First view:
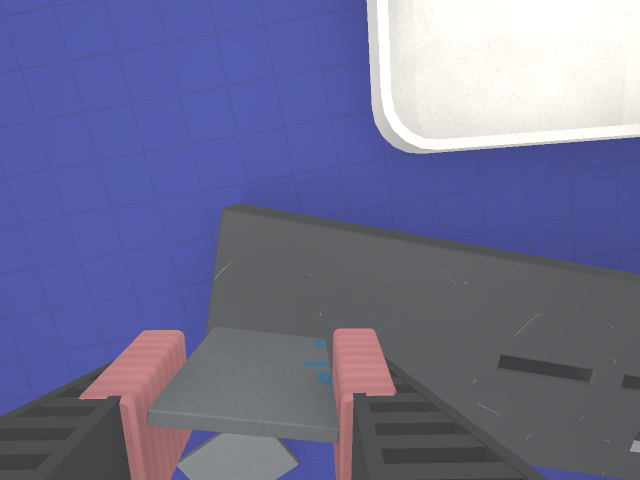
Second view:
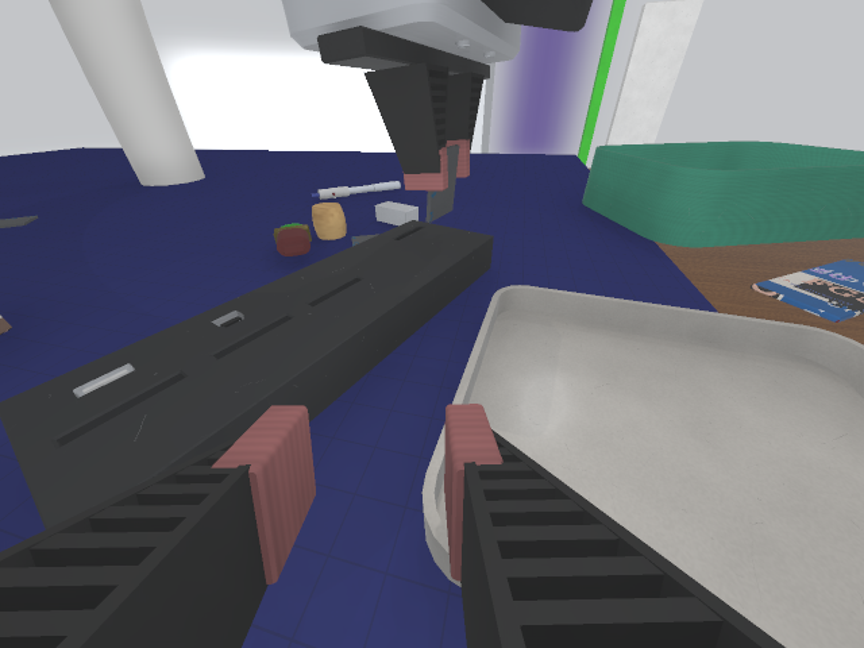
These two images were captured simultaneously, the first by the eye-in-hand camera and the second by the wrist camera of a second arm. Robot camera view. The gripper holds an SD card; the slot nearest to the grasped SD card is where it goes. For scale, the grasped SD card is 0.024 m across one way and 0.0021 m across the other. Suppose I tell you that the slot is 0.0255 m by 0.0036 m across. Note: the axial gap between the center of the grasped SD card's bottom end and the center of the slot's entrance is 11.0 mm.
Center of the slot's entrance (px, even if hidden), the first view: (277, 384)
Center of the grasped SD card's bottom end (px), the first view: (269, 337)
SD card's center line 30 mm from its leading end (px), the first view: (246, 418)
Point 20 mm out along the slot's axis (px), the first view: (267, 443)
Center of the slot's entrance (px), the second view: (409, 232)
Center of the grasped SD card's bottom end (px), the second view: (439, 216)
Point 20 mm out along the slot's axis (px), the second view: (407, 195)
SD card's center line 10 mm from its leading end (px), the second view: (441, 196)
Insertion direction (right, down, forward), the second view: [0.02, 0.81, 0.58]
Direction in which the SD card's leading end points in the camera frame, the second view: [-0.07, 0.77, 0.63]
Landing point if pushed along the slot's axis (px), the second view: (439, 236)
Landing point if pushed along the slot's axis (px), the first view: (275, 317)

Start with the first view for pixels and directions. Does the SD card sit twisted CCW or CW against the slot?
It sits twisted 2° CCW.

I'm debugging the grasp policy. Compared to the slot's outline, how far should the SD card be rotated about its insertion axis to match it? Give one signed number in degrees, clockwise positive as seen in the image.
2°

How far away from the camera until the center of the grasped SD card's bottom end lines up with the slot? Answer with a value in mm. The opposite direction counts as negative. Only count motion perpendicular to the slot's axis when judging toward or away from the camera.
18.0

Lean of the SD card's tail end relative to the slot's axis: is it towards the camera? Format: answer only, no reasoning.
Yes

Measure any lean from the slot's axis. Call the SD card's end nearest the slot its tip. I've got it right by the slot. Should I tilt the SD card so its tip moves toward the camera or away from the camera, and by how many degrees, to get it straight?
Tip toward the camera, 6°

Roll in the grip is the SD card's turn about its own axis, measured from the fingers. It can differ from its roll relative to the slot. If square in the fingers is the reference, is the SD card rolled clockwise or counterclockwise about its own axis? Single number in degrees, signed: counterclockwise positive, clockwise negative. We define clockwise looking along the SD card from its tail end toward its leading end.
-8

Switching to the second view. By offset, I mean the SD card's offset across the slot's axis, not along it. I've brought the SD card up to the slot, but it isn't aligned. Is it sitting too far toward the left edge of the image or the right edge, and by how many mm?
The right edge, 16.7 mm

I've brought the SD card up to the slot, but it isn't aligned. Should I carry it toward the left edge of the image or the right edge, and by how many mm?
The left edge, 16.7 mm

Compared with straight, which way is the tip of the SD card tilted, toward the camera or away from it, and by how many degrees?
Away from the camera, 4°
